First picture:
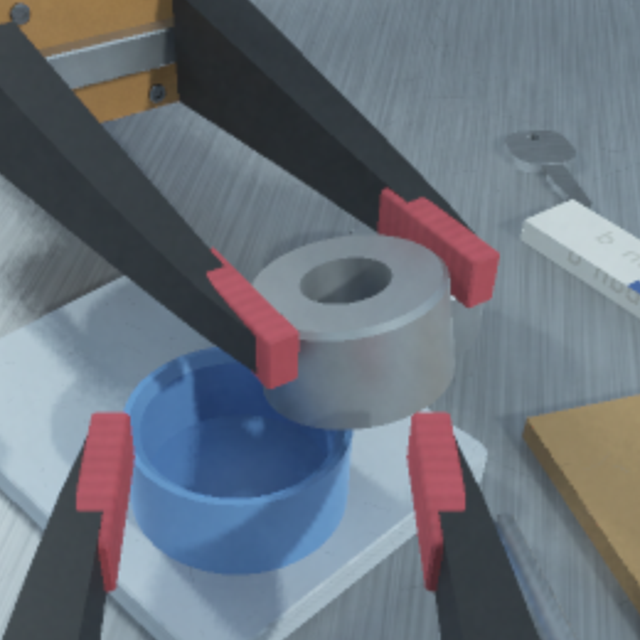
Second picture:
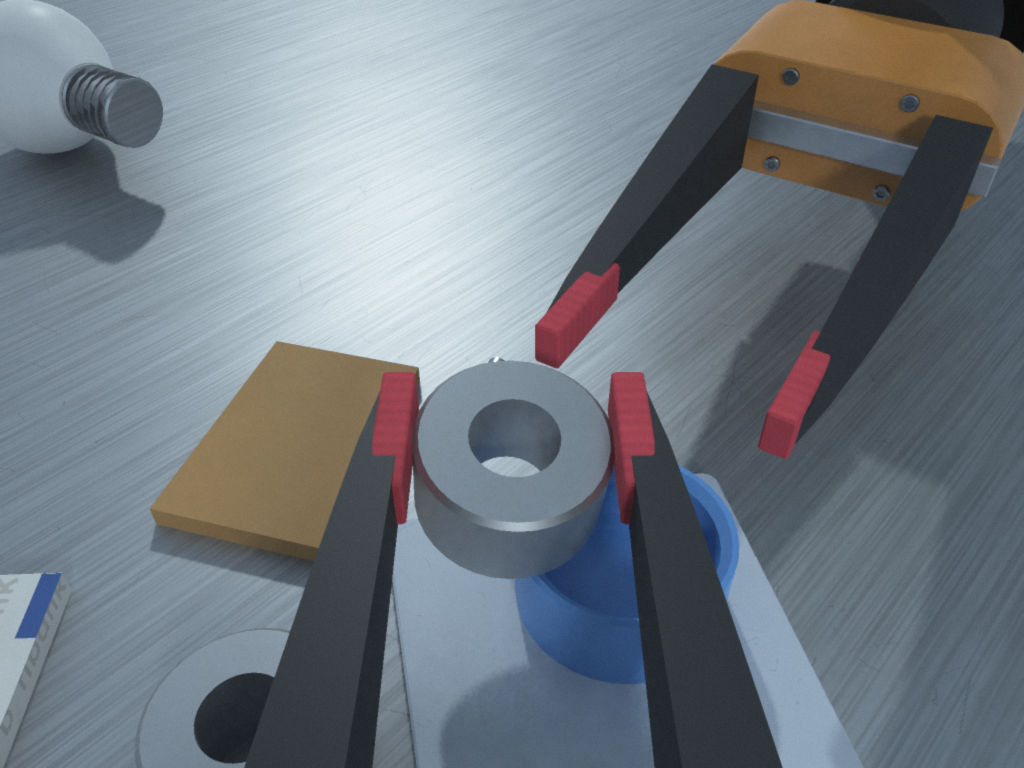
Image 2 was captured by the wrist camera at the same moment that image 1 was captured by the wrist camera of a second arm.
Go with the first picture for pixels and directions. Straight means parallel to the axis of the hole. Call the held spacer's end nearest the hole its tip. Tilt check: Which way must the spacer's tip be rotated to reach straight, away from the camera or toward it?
The tip must be rotated 7° away from the camera.
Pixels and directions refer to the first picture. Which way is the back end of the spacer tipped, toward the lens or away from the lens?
Away from the lens
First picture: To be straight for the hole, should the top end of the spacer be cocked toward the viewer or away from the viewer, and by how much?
Toward the viewer, 7°
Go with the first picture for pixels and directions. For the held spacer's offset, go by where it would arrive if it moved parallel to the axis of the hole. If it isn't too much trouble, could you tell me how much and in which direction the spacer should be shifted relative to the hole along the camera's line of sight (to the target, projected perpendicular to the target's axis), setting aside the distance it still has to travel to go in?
8.9 mm toward the camera
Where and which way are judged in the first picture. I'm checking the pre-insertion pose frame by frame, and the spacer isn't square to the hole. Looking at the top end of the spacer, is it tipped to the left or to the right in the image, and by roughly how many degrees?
To the left, about 10°
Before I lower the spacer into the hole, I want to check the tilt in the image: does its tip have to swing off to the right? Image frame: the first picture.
No
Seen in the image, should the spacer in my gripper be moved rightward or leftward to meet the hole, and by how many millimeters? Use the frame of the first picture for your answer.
Leftward, 23.4 mm
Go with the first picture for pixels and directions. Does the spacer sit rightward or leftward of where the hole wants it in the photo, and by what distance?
Rightward, 23.4 mm
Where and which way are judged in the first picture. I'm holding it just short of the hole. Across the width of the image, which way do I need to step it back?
To the left.
